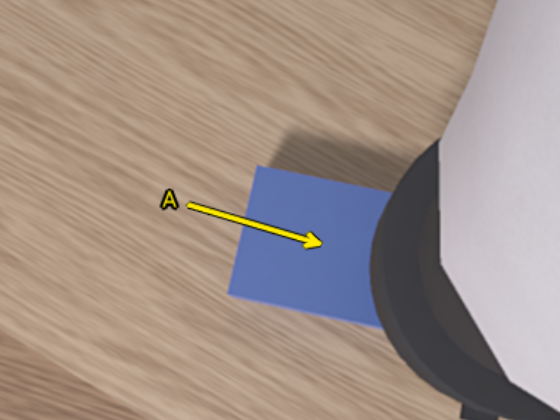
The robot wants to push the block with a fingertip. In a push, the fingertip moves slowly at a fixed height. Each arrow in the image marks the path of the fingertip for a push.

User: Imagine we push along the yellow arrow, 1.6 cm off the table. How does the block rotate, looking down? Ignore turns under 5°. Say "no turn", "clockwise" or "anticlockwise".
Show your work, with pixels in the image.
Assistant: The push goes from (189, 204) to (318, 243).
In the image, it goes mostly right.
The center of mass is at (326, 250).
The push's line passes through the center of mass.
Pushing right, through the center of mass, slides it with almost no turn.
Answer: no turn
